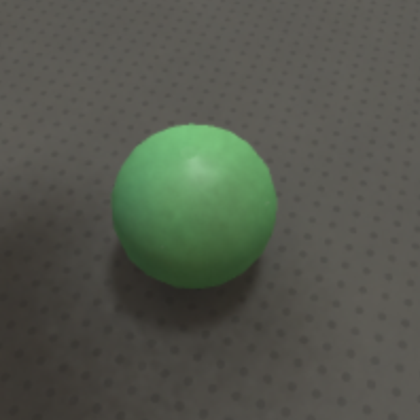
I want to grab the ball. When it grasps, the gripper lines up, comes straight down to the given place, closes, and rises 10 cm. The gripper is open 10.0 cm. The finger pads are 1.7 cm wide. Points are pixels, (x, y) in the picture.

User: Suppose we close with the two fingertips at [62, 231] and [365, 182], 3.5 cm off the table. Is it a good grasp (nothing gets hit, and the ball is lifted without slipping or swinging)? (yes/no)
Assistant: yes
